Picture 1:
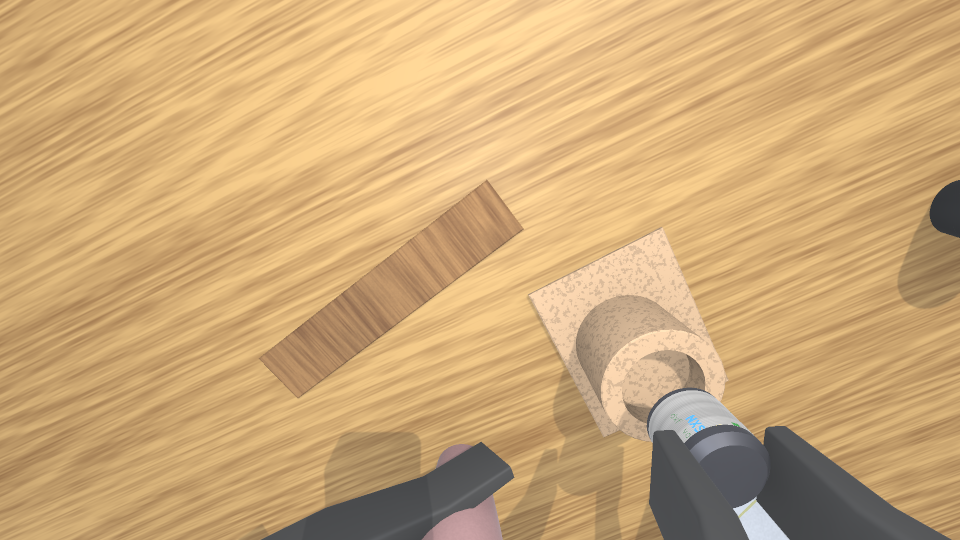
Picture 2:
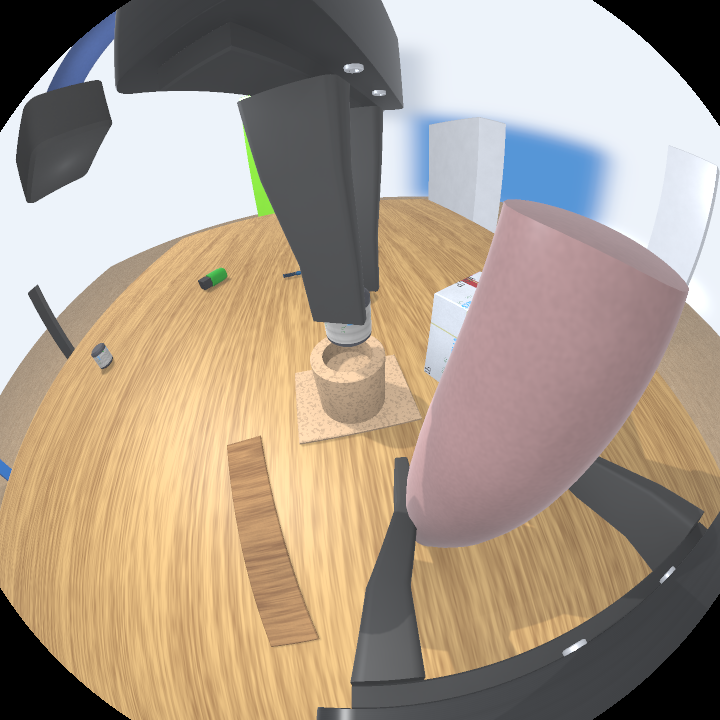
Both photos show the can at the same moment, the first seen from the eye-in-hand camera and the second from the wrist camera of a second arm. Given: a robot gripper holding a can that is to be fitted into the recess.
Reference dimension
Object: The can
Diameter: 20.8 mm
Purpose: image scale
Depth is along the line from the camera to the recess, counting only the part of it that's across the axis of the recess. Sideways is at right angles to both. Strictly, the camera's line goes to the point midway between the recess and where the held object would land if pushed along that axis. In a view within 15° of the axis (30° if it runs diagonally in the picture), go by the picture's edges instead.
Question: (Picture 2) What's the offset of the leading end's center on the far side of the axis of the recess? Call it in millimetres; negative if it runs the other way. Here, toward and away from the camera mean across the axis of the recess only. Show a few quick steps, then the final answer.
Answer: Picture 2: leading end at x=349, y=335, recess at x=347, y=353
Picture 1: leading end at x=681, y=417, recess at x=663, y=388
Let g be the gap along the axis, d the offset away from picture 2's camera, and s the offset to the right in picture 2
s ≈ 2.0 mm
In picture 2 it looks 8.4 mm out along the axis: 0.74 g + 0.67 d - 0.01 s = 8.4
In picture 1 it looks -1.3 mm across the axis (right is positive): 0.95 d - 0.31 s = -1.3
Solving: g = 12.0 mm, d = -0.7 mm
=> -0.7
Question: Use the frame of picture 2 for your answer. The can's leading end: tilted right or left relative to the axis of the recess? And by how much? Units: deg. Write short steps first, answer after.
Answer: Leading end at x=349, y=335
10 mm back along its center line: x=347, y=317
If it were straight, that would be at x=347, y=317
The difference has a component of 0.0 px right
At about 2.26 px/mm, that's 0.0 / 2.26 = 0.0 mm
Its rear end leans asin(0.0 / 10) = 0° that way
=> 0 degrees
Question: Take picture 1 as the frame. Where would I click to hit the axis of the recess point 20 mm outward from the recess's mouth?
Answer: x=696, y=428
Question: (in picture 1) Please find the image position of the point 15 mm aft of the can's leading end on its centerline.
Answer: x=710, y=453
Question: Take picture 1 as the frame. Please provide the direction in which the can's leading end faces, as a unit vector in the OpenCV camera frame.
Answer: [-0.01, -0.24, 0.97]
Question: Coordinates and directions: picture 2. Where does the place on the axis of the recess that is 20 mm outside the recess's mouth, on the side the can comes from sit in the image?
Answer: x=343, y=321
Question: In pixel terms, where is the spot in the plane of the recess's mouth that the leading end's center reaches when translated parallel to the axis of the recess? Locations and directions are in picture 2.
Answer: x=351, y=354
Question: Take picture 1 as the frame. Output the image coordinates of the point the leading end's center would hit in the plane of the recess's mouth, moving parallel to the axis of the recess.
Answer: x=663, y=395
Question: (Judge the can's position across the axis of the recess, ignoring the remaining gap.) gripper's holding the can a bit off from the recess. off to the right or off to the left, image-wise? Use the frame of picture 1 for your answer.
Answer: to the left
